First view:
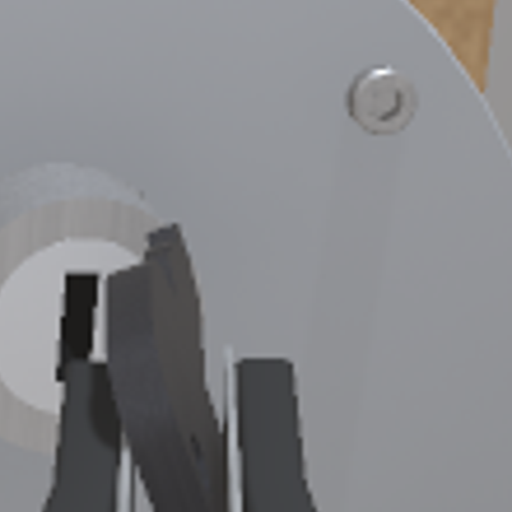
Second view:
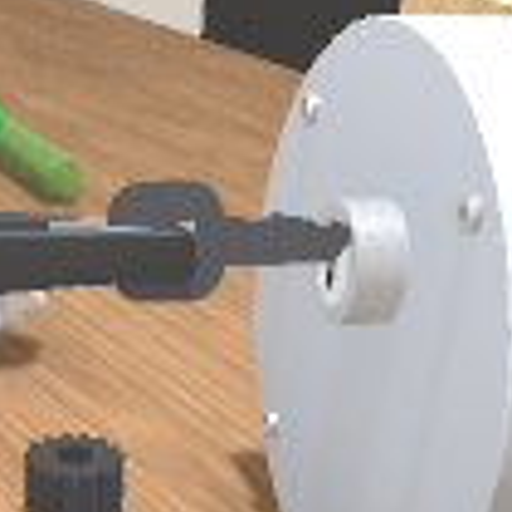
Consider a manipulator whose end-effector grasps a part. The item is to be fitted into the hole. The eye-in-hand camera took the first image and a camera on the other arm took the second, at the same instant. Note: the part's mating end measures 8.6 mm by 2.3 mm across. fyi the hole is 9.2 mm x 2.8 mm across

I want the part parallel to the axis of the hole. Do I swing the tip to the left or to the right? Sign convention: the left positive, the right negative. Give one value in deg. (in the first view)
15

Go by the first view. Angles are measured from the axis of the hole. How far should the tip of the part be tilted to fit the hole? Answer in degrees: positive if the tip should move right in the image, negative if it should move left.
-15°

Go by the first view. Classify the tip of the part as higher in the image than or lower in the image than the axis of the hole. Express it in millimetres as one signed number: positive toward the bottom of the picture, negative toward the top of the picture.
-6.5

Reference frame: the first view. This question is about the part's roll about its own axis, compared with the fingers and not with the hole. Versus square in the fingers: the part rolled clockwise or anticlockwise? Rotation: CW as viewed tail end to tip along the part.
Anticlockwise

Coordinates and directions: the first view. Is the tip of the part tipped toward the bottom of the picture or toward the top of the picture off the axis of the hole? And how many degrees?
Up, 4 degrees

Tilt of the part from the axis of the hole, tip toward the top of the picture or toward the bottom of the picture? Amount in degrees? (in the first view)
Up, 4 degrees

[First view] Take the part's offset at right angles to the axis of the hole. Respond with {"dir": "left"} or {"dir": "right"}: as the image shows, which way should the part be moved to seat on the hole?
{"dir": "left"}

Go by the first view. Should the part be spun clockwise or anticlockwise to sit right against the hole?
clockwise

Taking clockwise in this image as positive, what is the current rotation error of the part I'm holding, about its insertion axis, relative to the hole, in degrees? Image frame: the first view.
-25°
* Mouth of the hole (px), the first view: (77, 326)
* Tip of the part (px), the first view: (169, 241)
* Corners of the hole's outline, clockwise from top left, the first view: (65, 271), (99, 271), (89, 381), (55, 381)
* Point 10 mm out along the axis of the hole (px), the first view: (107, 373)
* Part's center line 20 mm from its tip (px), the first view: (172, 352)
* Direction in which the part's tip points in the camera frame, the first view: [-0.02, -0.19, 0.98]
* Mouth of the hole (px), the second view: (332, 263)
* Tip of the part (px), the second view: (350, 234)
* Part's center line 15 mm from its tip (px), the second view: (261, 238)
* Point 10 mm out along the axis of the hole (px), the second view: (278, 265)
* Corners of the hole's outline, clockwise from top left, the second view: (332, 235), (338, 240), (331, 291), (325, 285)
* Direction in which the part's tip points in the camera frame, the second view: [1.00, -0.03, -0.04]
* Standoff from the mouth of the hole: 0.4 mm
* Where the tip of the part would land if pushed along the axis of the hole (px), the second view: (353, 234)
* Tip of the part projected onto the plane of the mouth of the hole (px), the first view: (167, 239)

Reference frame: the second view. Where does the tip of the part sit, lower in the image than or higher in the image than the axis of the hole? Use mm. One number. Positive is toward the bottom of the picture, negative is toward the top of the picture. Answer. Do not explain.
-4.6

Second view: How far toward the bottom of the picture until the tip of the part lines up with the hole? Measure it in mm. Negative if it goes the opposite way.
4.6
